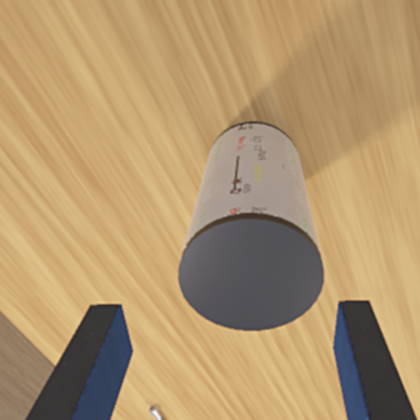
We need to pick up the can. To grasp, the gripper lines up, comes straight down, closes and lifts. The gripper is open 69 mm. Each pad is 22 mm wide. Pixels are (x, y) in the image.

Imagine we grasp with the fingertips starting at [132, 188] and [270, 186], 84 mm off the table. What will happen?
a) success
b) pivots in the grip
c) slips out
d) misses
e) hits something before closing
e
